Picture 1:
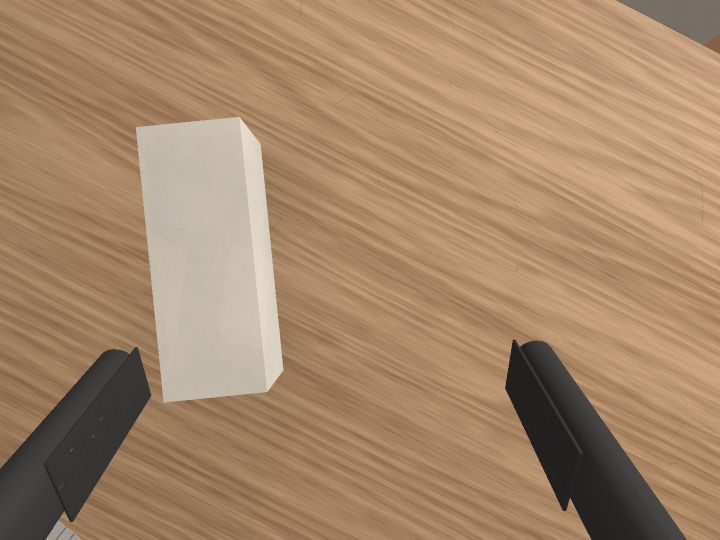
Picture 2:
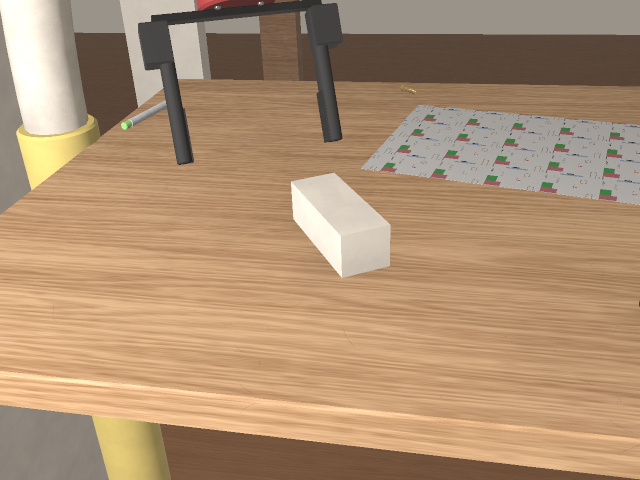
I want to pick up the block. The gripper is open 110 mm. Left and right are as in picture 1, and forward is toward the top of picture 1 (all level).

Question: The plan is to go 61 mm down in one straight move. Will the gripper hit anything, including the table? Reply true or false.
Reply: true
